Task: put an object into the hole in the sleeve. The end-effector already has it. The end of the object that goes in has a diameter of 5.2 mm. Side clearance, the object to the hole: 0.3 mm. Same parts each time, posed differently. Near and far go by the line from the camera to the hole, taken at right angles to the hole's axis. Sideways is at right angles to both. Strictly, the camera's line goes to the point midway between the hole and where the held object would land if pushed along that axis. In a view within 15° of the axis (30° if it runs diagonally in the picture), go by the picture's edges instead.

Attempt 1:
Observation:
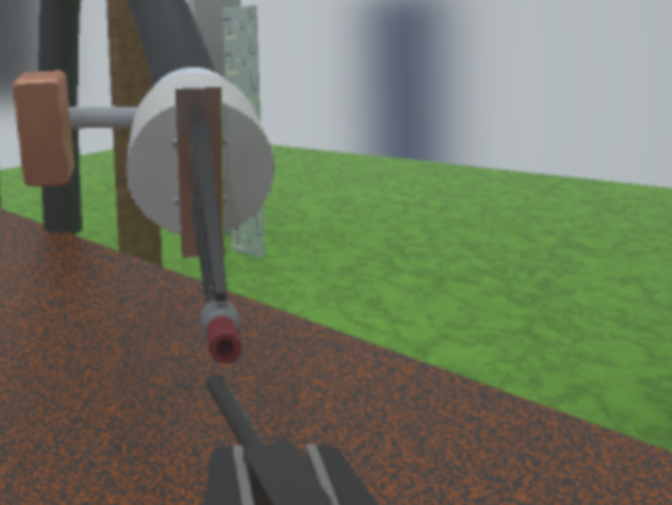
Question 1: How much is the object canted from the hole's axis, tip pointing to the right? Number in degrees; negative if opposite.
-14

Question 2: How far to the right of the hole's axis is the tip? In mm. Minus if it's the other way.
-4.5

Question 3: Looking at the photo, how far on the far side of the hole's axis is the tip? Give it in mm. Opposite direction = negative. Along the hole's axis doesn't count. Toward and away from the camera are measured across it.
3.9
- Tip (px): [215, 383]
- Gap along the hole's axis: 11.5 mm

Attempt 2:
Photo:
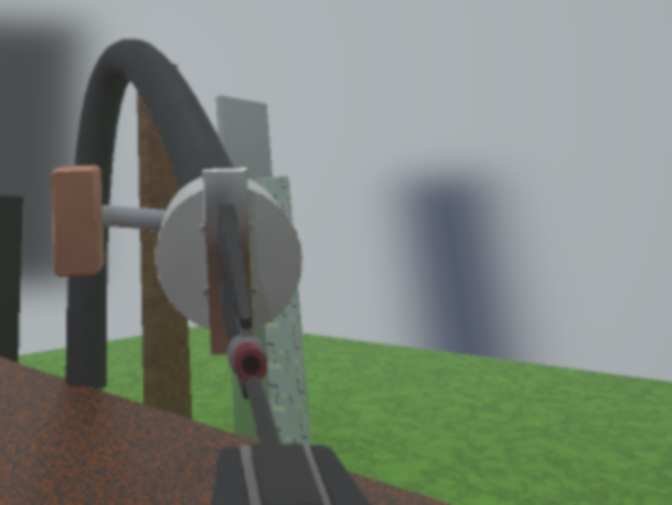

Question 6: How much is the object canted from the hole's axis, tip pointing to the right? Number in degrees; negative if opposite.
-3

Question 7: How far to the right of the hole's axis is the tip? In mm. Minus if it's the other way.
0.1

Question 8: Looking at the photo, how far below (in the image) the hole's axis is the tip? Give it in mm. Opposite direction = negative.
3.8
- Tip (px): [255, 385]

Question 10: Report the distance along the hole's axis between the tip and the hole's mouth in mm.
Hard to tell from nearly end-on: roughly 6 to 27 mm. A side view would settle it.

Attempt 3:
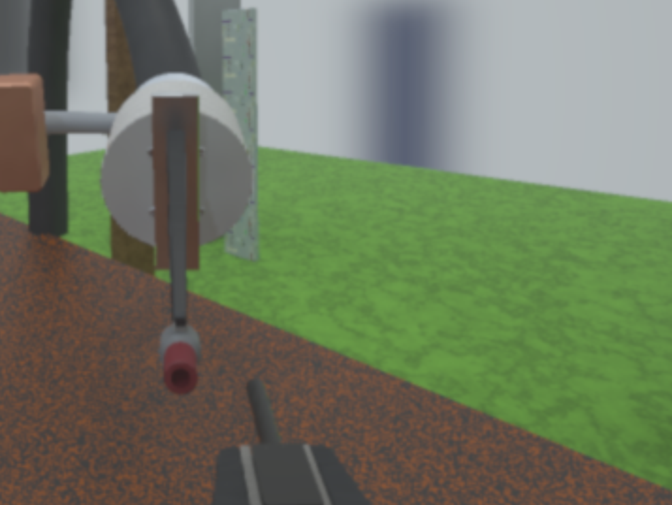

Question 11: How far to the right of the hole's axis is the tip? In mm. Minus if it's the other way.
20.7

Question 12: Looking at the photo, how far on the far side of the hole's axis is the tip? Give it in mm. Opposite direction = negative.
5.2
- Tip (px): [255, 387]
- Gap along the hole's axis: 0.2 mm

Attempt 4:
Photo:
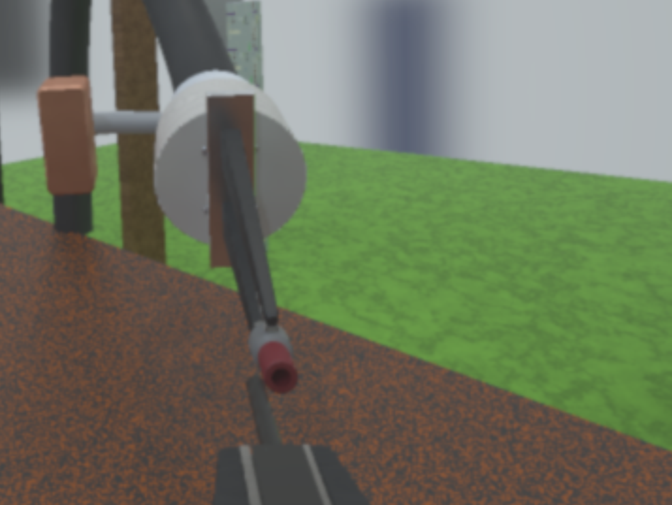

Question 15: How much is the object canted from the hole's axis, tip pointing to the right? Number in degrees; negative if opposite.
0

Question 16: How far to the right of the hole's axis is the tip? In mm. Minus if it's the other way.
-7.8
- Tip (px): [255, 384]
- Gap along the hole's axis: 3.2 mm

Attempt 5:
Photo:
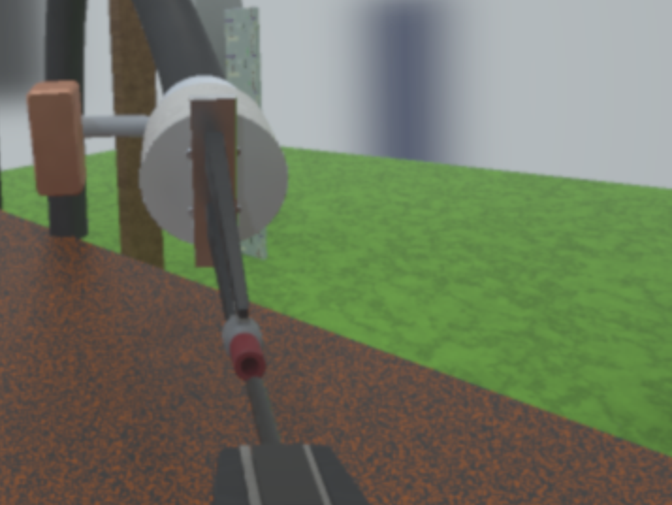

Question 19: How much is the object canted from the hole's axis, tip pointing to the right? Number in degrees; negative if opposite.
0

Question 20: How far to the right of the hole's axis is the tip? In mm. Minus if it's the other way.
0.0

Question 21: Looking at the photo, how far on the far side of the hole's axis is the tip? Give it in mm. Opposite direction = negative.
0.0
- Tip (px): [255, 385]
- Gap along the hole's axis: 11.2 mm

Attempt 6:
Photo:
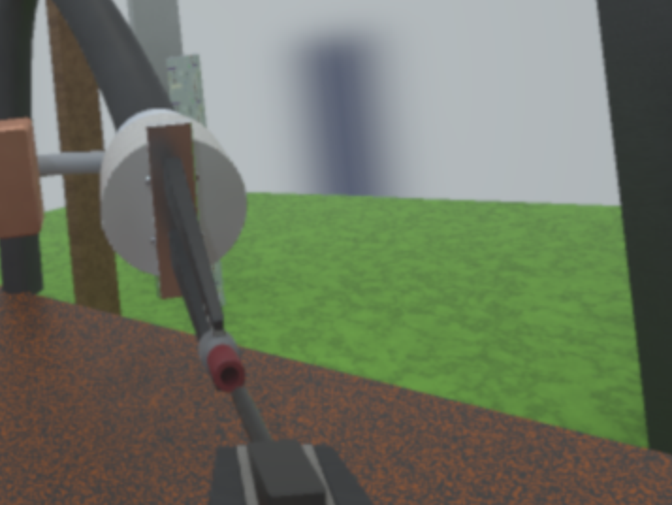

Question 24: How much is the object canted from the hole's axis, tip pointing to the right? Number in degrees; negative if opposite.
0

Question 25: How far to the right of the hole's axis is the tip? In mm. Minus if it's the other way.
0.4

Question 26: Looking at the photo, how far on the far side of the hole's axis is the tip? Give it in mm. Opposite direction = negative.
2.1
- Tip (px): [240, 396]
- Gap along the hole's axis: 9.3 mm
